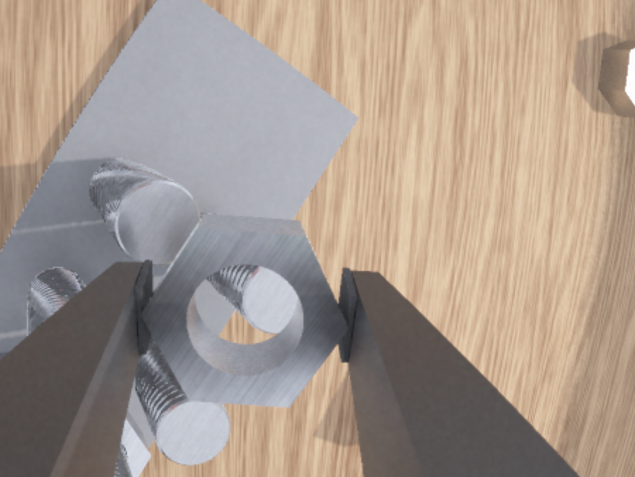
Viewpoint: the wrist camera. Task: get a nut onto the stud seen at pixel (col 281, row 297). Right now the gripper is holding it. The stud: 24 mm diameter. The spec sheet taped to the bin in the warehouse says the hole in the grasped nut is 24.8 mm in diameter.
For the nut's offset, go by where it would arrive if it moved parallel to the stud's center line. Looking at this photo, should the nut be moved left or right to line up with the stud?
It should be moved right.

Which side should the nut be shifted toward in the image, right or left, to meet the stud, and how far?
Right, 18.5 mm

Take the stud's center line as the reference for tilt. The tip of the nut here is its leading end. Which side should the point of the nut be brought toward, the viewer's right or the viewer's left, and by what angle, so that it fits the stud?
The viewer's left, 19°

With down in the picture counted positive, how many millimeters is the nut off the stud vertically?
-9.4 mm
